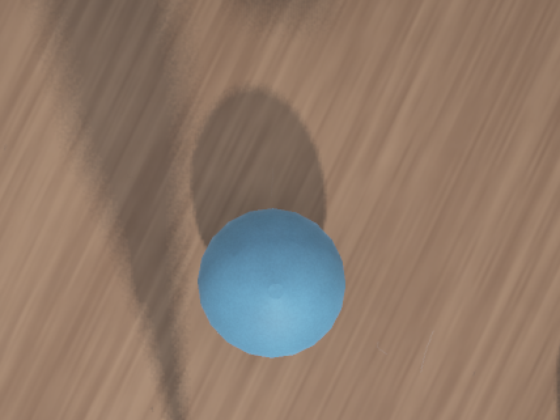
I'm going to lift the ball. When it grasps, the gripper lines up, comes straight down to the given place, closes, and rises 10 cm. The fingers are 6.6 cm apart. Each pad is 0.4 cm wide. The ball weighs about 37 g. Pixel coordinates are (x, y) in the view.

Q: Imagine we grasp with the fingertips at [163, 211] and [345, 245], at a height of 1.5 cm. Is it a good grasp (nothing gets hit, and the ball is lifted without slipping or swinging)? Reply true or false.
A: false
